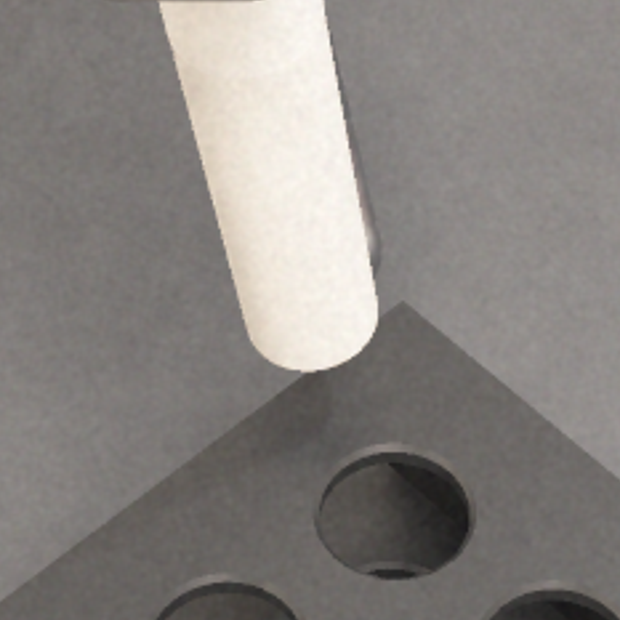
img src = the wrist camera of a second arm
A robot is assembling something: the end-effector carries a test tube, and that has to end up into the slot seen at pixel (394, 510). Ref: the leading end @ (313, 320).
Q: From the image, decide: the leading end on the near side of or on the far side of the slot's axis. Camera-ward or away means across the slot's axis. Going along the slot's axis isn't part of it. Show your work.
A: Leading end at (313, 320), slot at (394, 510)
Gap along the axis ≈ 9.9 mm
Pushed straight in, it lands at (314, 377)
Its miss has a component of 132.9 px to the far side
Scale that way ≈ 7.81 px/mm
Offset = 132.9 / 7.81 = 17.0 mm
Final answer: Far side
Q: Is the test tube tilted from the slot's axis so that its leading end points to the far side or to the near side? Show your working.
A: Leading end at (313, 320)
30 mm back along its center line: (272, 139)
If it were straight, that would be at (309, 123)
The difference has a component of 14.8 px to the near side
At about 8.05 px/mm, that's 14.8 / 8.05 = 1.8 mm
Its rear end leans asin(1.8 / 30) = 3° that way, so its leading end points to the far side
Final answer: Far side
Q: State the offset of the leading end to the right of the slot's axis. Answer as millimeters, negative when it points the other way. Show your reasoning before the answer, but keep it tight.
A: Leading end at (313, 320), slot at (394, 510)
Gap along the axis ≈ 9.9 mm
Pushed straight in, it lands at (314, 377)
Its miss has a component of 81.2 px left
Scale that way ≈ 9.53 px/mm
Offset = 81.2 / 9.53 = 8.5 mm
Final answer: -8.5
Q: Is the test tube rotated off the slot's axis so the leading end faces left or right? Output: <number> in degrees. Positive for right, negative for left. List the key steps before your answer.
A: Leading end at (313, 320)
30 mm back along its center line: (272, 139)
If it were straight, that would be at (309, 123)
The difference has a component of 36.8 px left
At about 10.78 px/mm, that's 36.8 / 10.78 = 3.4 mm
Its rear end leans asin(3.4 / 30) = 7° that way, so its leading end points right
Final answer: +7
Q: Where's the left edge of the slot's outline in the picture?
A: (318, 510)
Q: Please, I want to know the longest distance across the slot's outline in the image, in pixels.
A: 151 px
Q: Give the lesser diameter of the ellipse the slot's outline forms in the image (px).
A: 126 px
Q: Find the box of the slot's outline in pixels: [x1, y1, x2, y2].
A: [319, 448, 469, 574]
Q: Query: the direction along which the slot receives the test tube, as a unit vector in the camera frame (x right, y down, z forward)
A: [-0.05, 0.56, 0.83]
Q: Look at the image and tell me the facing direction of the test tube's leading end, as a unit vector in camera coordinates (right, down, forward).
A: [0.06, 0.50, 0.86]
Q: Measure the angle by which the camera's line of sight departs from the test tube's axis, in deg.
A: 35 degrees
